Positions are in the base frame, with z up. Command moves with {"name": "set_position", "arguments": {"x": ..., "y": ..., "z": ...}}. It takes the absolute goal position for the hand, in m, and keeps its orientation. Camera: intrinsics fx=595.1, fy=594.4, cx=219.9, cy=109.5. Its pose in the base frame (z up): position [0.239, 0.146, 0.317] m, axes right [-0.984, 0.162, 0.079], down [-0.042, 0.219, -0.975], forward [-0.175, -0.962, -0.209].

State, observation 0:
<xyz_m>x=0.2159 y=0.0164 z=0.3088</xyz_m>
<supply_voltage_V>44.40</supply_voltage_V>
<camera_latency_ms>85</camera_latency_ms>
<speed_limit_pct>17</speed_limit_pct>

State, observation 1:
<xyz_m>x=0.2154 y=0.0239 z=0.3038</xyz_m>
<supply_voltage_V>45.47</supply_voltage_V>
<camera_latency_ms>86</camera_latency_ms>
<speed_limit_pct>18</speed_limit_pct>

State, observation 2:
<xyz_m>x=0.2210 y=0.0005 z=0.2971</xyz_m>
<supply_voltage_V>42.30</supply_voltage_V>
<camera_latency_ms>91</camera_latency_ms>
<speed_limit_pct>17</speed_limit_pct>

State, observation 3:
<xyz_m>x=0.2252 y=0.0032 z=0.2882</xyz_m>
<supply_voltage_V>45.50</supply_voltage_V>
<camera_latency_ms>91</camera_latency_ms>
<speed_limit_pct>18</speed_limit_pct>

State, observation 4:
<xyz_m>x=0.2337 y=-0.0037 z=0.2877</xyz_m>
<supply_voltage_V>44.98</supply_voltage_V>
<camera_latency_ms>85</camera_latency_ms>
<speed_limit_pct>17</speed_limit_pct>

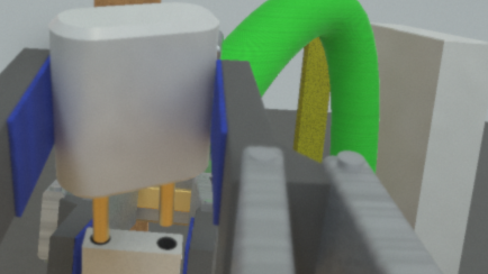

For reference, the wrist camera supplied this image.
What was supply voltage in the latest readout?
44.98 V

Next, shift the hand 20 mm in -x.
{"name": "set_position", "arguments": {"x": 0.2137, "y": -0.0037, "z": 0.2877}}

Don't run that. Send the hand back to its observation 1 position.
{"name": "set_position", "arguments": {"x": 0.2154, "y": 0.0239, "z": 0.3038}}
